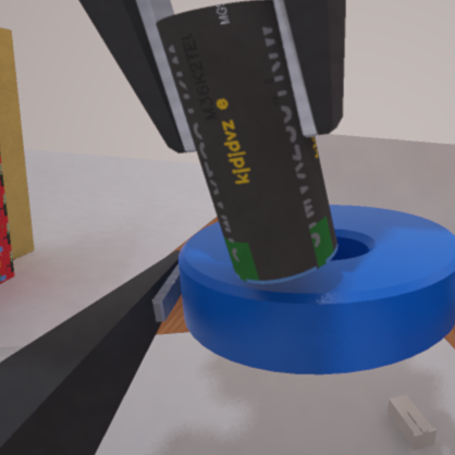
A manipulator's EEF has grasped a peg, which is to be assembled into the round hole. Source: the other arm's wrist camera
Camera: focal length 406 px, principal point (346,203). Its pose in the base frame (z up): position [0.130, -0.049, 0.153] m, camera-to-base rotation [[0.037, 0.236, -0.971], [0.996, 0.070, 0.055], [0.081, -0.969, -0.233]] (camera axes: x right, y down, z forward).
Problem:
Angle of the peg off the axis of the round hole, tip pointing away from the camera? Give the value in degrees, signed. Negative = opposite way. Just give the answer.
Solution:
6
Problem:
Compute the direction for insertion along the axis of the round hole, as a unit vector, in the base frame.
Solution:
[0.01, 0.08, -1.00]
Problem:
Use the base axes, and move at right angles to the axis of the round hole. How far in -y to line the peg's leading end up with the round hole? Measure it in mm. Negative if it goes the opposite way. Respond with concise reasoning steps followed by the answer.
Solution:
Move right ≈ 9.0 mm, along [-0.06, 1.00, 0.08]
Move away from the camera ≈ 25.0 mm, along [-1.00, -0.06, -0.01]
y: 9.0 × 1.0 + 25.0 × -0.06 = 7.5 mm
So: -7.5
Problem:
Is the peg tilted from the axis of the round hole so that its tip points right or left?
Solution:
right
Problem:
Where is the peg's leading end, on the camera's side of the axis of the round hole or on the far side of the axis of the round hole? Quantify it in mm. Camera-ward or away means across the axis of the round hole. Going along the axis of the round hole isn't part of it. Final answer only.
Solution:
25.0 mm to the camera's side
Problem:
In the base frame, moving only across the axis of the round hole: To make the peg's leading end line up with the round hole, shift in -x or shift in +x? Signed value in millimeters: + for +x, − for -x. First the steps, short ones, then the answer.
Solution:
Move right ≈ 9.0 mm, along [-0.06, 1.00, 0.08]
Move away from the camera ≈ 25.0 mm, along [-1.00, -0.06, -0.01]
x: 9.0 × -0.06 + 25.0 × -1.0 = -25.5 mm
So: -25.5
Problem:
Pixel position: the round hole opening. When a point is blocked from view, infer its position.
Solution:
(327,242)
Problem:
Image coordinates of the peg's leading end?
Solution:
(286,254)
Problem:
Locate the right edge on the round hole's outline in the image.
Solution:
(368,241)
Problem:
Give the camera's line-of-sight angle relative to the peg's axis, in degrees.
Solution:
65
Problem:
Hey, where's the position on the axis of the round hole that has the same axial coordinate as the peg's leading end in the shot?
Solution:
(326,219)
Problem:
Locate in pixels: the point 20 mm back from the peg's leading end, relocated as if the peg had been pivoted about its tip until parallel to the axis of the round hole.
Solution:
(282,151)
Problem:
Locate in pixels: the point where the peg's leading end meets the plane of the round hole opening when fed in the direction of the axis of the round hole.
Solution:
(287,285)
